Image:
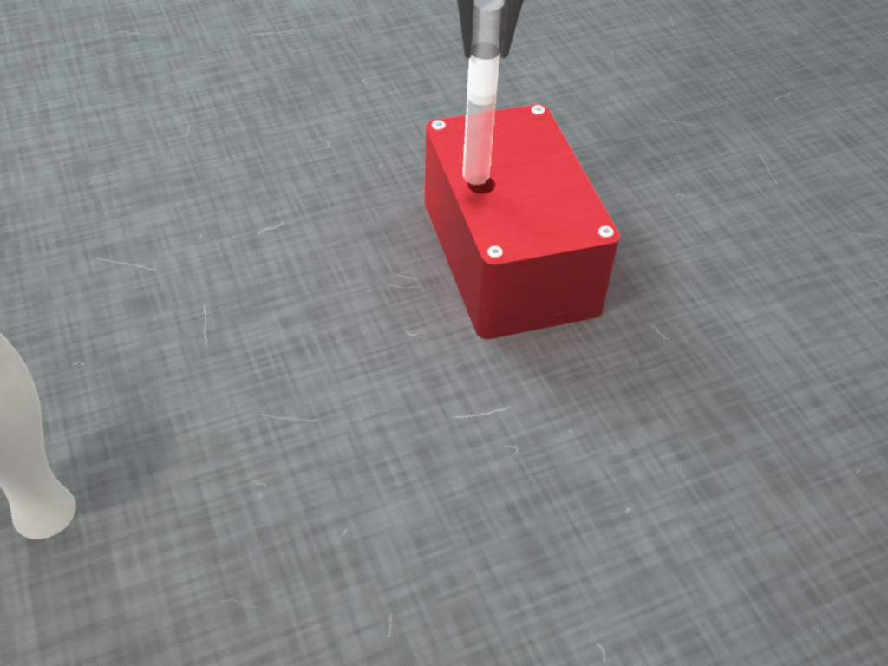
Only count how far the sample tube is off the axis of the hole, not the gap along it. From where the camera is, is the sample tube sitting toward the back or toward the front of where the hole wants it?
front
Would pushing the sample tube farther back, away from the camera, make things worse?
No
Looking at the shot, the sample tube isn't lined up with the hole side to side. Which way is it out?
Left
